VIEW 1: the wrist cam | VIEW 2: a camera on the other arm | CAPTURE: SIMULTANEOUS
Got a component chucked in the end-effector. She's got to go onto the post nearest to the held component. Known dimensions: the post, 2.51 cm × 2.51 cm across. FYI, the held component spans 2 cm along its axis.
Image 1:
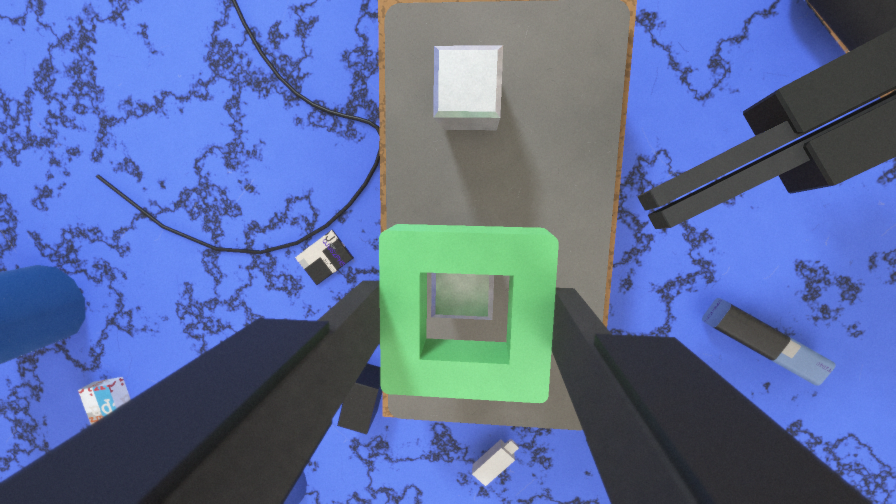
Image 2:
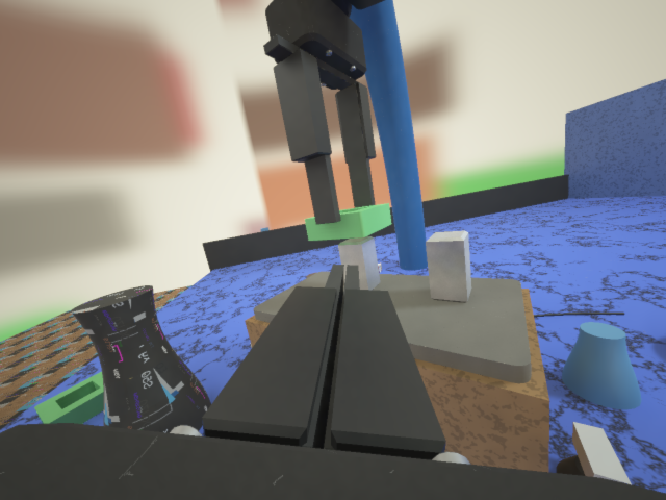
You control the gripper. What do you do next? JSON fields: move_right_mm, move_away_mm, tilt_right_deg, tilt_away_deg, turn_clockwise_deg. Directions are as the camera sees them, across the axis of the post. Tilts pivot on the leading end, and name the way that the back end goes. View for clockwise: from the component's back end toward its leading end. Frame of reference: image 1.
{"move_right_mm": -2.6, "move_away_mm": -2.2, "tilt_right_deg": 0, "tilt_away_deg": 0, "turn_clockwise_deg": 0}
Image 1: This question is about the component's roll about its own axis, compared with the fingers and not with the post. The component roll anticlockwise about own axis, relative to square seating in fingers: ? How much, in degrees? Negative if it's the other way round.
0
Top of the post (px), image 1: (462,290)
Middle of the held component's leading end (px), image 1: (467,301)
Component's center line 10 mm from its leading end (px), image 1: (466,309)
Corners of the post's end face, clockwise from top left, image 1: (436,263), (489,265), (487,316), (435,314)
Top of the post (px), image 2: (355,239)
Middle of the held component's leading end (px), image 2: (351,232)
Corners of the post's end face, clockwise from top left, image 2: (340,242), (352,237), (370,236), (360,241)
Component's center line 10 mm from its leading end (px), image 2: (349,221)
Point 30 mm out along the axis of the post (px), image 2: (350,207)
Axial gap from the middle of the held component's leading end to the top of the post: 8 mm
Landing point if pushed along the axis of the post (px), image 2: (352,240)
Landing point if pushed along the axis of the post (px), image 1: (467,296)
